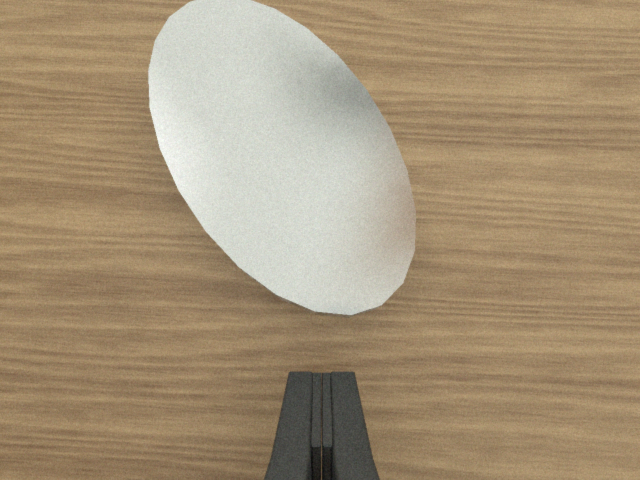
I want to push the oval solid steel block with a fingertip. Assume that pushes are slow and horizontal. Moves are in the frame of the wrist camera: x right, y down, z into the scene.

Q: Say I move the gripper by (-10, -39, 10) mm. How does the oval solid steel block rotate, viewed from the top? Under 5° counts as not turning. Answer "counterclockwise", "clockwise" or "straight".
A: straight

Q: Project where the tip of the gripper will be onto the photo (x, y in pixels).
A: (289, 269)
